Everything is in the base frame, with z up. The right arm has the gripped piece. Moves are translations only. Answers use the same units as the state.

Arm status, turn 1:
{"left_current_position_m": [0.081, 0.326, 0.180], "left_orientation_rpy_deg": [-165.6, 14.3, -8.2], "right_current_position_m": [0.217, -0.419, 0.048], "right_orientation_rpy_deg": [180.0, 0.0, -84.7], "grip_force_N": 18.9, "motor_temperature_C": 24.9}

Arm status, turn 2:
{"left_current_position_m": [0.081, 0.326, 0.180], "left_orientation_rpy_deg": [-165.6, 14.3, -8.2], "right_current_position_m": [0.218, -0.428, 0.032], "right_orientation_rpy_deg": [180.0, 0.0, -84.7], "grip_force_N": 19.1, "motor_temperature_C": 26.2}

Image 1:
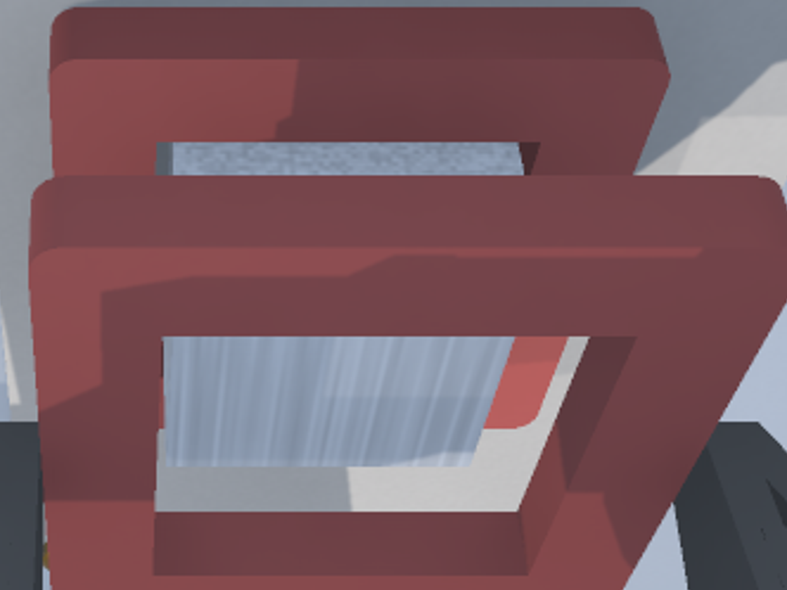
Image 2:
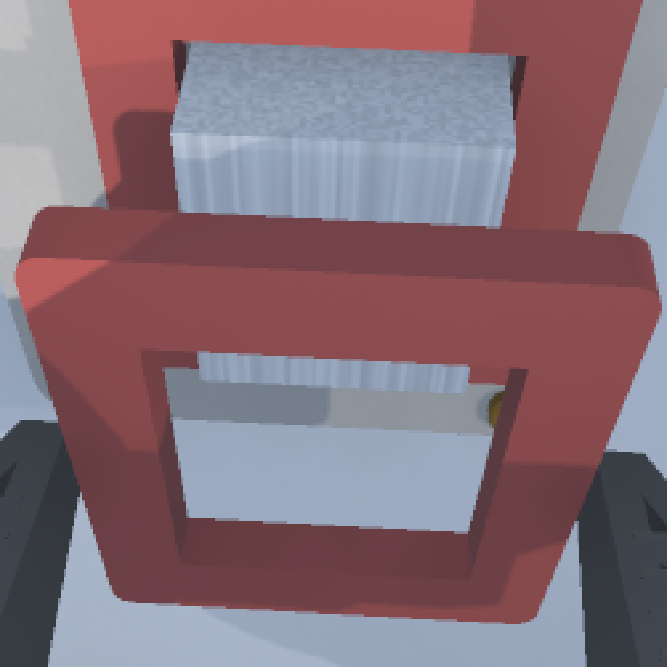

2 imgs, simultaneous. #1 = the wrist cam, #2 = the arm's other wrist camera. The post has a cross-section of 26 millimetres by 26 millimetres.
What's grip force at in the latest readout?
19.1 N
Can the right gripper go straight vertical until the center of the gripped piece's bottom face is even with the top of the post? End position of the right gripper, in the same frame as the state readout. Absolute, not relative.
[0.218, -0.428, 0.023]
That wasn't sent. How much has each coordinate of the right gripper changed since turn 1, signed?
[0.001, -0.009, -0.016]
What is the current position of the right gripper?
[0.218, -0.428, 0.032]
